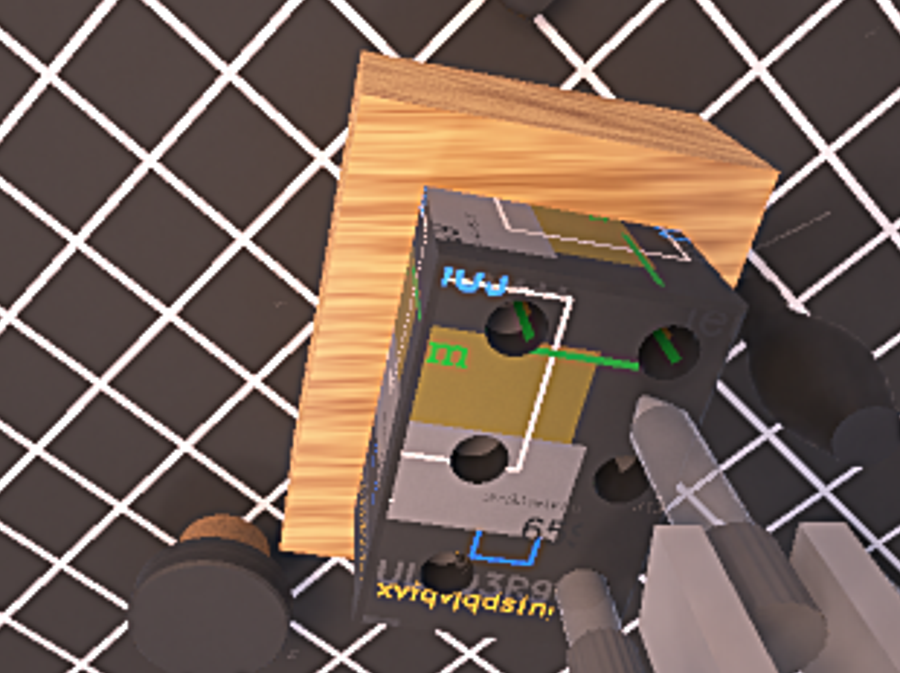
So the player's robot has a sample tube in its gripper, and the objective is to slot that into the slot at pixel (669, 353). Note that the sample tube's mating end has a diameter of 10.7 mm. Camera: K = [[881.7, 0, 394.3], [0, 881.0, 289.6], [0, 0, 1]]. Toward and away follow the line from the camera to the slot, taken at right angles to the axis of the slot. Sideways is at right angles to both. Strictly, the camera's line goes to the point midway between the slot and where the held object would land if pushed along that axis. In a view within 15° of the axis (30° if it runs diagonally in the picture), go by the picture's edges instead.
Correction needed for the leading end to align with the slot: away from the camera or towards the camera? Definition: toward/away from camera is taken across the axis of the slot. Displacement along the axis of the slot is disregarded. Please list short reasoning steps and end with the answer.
Leading end at (645, 401), slot at (669, 353)
Gap along the axis ≈ 1.1 mm
Pushed straight in, it lands at (643, 398)
Its miss has a component of 27.6 px away from the camera
Scale that way ≈ 4.63 px/mm
Offset = 27.6 / 4.63 = 6.0 mm
Answer: towards
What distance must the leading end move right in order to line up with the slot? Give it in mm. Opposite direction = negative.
8.0
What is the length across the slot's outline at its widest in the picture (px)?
64 px
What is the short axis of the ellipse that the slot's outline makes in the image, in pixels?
52 px
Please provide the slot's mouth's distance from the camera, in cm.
16.5 cm
